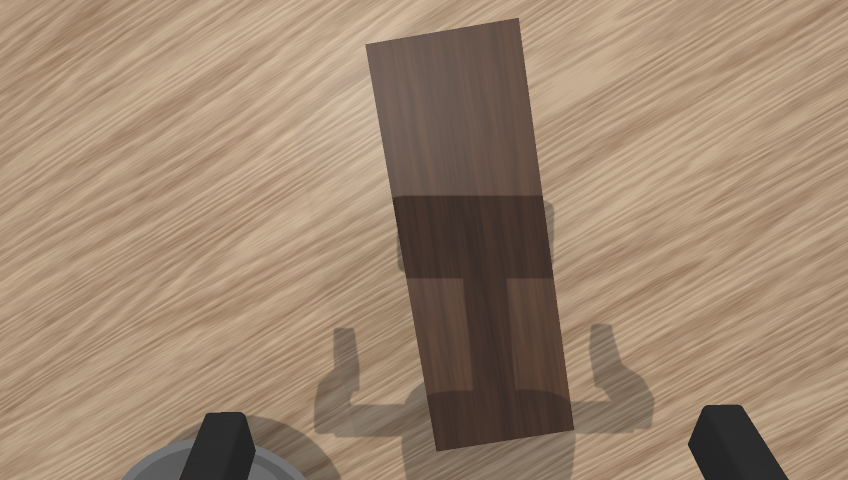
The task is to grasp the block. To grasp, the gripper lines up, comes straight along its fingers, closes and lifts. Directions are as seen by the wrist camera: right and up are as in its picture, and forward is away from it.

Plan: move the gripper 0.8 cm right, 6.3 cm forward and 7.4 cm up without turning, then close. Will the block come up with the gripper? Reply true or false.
false
